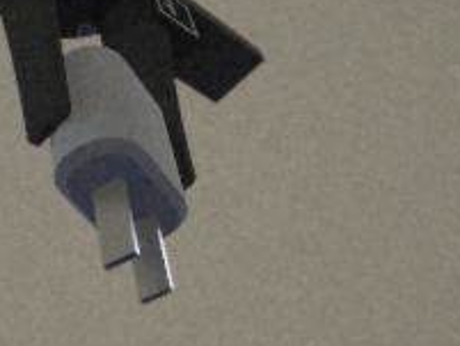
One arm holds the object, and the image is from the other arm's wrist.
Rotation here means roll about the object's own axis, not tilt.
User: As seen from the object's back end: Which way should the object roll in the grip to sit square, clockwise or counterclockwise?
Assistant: clockwise
